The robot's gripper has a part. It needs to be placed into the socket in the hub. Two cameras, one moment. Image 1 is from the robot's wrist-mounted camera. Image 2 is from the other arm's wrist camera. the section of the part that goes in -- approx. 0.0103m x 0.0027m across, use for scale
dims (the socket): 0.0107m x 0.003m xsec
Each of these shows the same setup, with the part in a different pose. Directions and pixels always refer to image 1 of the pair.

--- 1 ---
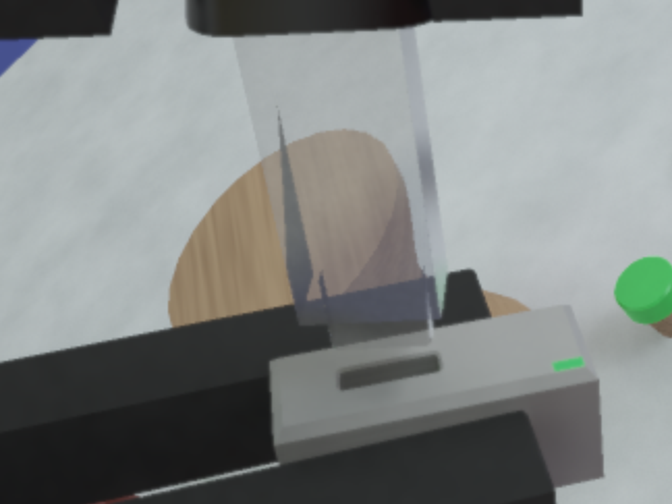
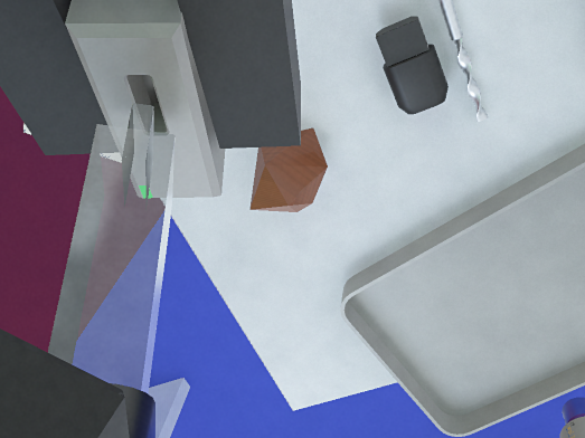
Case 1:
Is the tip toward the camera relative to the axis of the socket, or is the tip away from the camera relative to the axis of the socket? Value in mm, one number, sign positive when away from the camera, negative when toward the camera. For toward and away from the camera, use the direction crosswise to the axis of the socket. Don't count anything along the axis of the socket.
0.0

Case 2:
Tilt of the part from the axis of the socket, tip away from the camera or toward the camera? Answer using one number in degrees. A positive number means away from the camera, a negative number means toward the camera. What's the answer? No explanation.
0.0

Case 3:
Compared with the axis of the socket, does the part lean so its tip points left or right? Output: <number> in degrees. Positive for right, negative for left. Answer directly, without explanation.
0.0
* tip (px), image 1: (383, 340)
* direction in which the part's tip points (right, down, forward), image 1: [0.04, 0.82, 0.57]

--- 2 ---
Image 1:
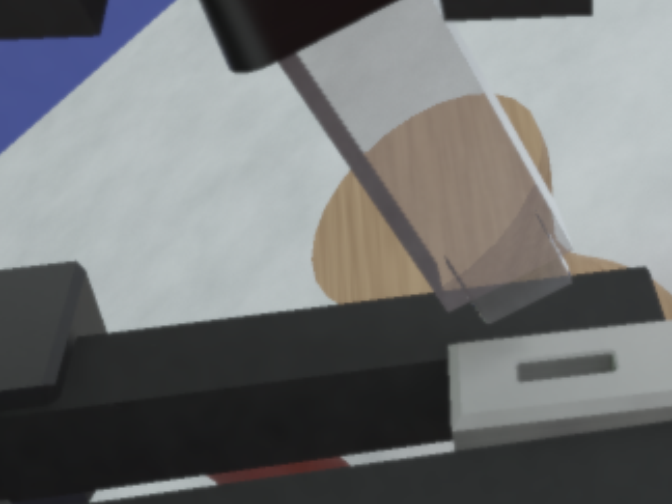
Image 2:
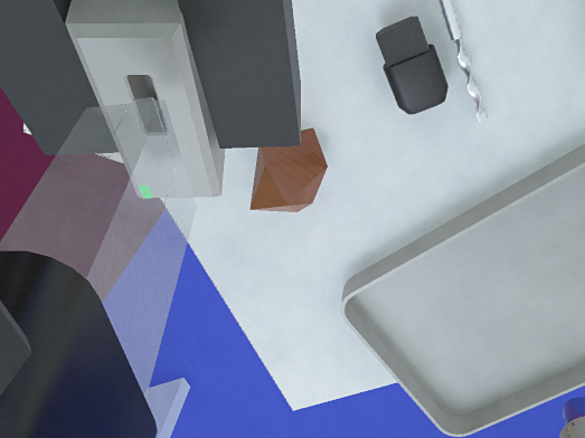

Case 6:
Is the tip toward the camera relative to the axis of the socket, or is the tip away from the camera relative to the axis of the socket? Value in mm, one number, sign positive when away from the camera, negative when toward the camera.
+2.5

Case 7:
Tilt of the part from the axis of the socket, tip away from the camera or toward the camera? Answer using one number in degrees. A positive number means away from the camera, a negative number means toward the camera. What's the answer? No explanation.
+1.3

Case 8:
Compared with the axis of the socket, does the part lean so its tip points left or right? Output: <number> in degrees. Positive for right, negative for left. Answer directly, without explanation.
+20.9
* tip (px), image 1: (527, 296)
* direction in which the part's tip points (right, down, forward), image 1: [0.38, 0.71, 0.59]

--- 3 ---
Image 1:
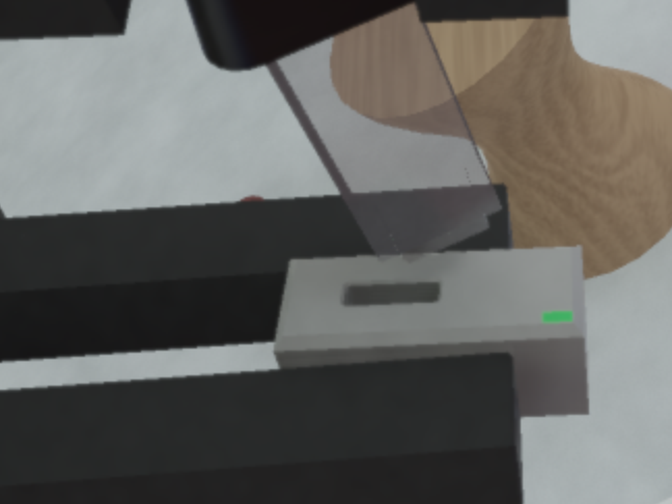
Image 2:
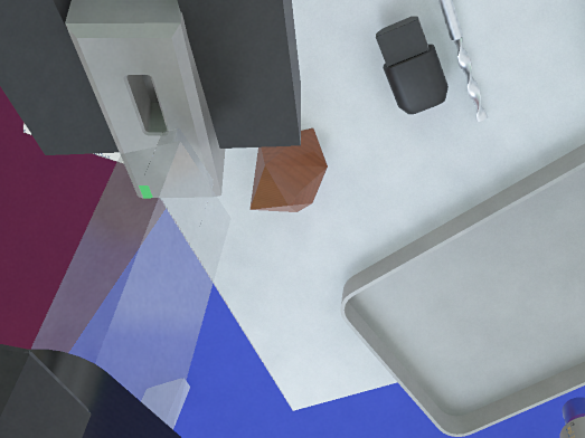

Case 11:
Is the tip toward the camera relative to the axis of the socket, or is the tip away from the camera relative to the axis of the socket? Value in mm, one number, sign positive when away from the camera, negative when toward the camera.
+3.1

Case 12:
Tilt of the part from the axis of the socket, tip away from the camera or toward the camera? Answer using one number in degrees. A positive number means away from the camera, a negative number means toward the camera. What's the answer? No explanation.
+5.2

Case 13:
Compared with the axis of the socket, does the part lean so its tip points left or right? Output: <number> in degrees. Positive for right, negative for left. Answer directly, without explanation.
+9.8
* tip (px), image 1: (445, 238)
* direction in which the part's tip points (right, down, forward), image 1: [0.17, 0.57, 0.80]

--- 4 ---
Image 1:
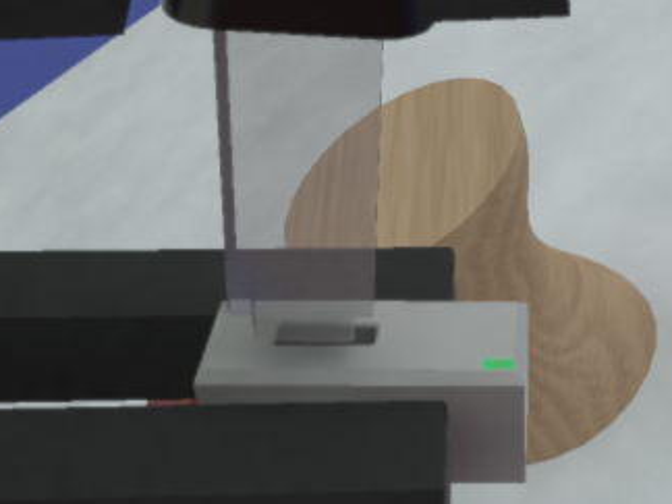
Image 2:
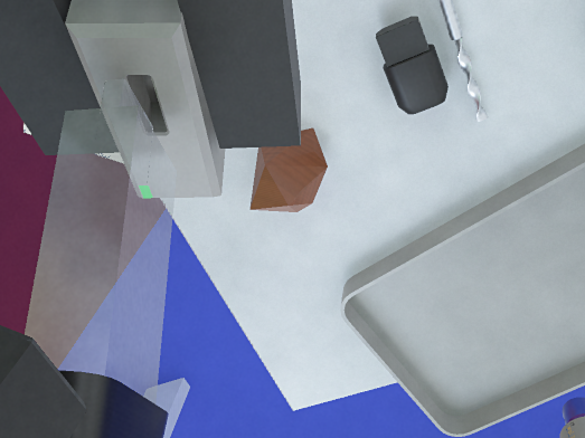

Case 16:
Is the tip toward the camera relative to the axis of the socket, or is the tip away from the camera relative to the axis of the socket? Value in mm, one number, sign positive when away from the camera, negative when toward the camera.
-1.1

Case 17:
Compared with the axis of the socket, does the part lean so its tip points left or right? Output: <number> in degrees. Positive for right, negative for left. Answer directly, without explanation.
-5.8
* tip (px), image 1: (304, 333)
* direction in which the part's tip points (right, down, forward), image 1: [-0.14, 0.80, 0.58]

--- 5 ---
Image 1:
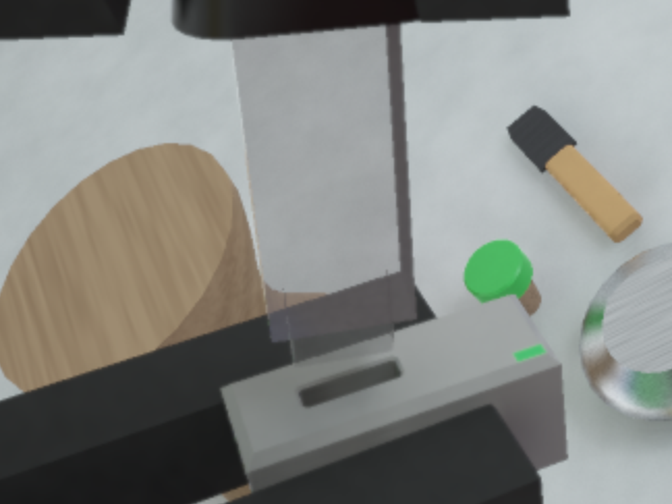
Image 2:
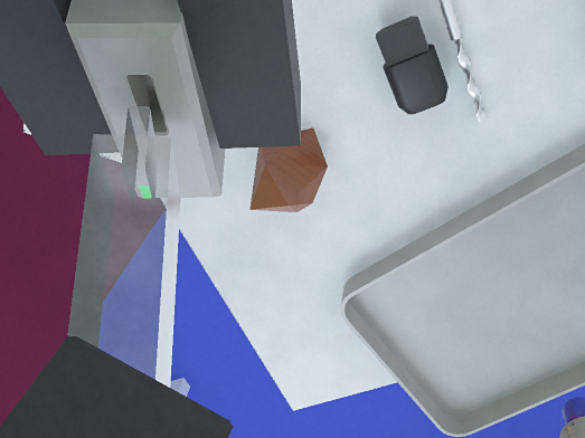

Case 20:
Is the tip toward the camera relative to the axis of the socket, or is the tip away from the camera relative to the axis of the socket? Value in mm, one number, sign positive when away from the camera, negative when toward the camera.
0.0

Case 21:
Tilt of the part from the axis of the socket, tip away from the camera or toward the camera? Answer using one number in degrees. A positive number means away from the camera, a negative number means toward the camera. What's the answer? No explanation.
-2.5

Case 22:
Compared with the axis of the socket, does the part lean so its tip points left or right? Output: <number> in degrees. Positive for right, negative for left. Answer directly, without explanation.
-5.0
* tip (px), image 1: (343, 352)
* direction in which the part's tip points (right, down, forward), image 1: [-0.04, 0.85, 0.53]
